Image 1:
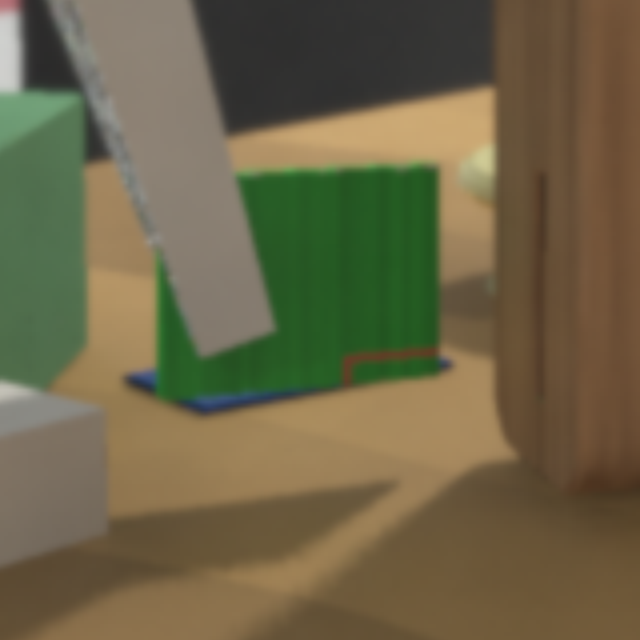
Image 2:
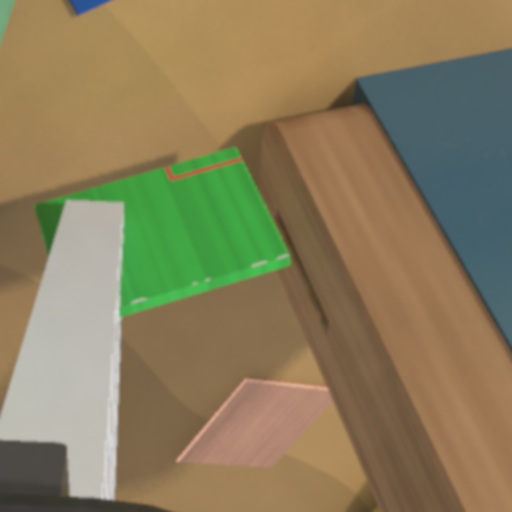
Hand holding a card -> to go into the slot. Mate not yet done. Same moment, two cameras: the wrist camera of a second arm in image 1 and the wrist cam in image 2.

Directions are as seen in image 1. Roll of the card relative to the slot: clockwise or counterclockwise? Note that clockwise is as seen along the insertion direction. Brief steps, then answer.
Across its leading end, its midline runs from (436, 375) to (436, 162)
Matched to the slot, that would run from (434, 374) to (438, 163)
So it's rolled about 3° counterclockwise
Answer: Counterclockwise

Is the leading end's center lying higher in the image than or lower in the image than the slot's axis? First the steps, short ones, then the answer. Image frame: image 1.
Leading end at (436, 269), slot at (539, 287)
Gap along the axis ≈ 6.6 mm
Pushed straight in, it lands at (492, 265)
Its miss has a component of 24.4 px up in the image
Scale that way ≈ 9.15 px/mm
Offset = 24.4 / 9.15 = 2.7 mm
Answer: Higher

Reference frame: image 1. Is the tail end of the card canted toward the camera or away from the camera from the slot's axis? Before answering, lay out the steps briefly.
Leading end at (436, 269)
30 mm back along its center line: (176, 287)
If it were straight, that would be at (169, 288)
The difference has a component of 5.5 px toward the camera
At about 1.82 px/mm, that's 5.5 / 1.82 = 3.0 mm
Its tail end leans asin(3.0 / 30) = 6° that way, so its leading end points away from the camera
Answer: Toward

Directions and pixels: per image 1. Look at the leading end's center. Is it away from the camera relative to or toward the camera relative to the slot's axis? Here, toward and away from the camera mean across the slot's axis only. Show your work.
Image 1: leading end at (436, 269), slot at (539, 287)
Image 2: leading end at (262, 203), slot at (299, 266)
Let g be the gap along the axis, d the offset away from image 1's camera, and s the offset downward in image 1
s ≈ -2.7 mm
In image 1 it looks 11.3 mm out along the axis: 0.94 g + 0.33 d = 11.3
In image 2 it looks -10.2 mm across the axis (down is positive): -0.77 d - 0.63 s = -10.2
Solving: g = 6.6 mm, d = 15.5 mm
Answer: Away
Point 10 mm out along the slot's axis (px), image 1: (450, 293)
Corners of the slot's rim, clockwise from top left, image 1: (536, 171), (544, 175), (542, 401), (534, 395)
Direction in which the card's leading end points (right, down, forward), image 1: [0.90, -0.04, 0.43]
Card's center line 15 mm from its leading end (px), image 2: (164, 232)
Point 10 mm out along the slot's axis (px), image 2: (238, 279)
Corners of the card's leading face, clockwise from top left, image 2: (235, 146), (290, 255), (291, 265), (236, 156)
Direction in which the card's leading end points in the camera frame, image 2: [0.95, -0.28, 0.12]
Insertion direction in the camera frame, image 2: [0.96, -0.20, 0.18]
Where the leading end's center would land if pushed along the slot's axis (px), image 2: (304, 194)
